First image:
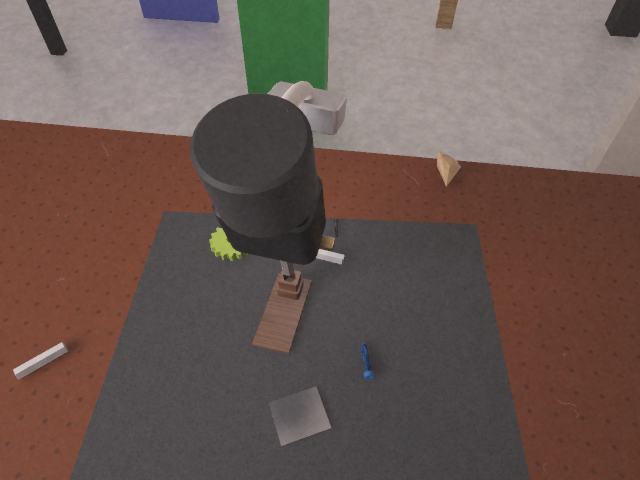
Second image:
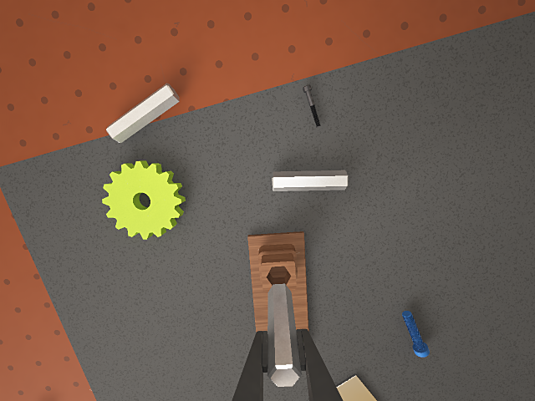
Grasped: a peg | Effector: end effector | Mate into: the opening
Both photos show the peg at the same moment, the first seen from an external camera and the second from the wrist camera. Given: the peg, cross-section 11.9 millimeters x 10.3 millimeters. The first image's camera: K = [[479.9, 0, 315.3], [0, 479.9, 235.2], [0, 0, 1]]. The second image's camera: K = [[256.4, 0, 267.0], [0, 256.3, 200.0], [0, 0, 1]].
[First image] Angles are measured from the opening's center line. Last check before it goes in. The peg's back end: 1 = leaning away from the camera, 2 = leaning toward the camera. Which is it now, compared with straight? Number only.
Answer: 2

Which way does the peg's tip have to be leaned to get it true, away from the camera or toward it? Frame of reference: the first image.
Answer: Toward

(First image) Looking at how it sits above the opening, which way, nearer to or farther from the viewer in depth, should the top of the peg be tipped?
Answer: Away from the viewer

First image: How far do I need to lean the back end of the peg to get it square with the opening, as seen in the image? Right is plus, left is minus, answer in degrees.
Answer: 4°

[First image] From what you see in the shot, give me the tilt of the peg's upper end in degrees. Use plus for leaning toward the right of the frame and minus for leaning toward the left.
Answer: -4°

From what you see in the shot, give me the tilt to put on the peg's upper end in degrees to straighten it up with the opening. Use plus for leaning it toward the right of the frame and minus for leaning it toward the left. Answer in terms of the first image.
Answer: 4°

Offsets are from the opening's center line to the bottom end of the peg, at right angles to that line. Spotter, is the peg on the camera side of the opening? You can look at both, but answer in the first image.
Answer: Yes
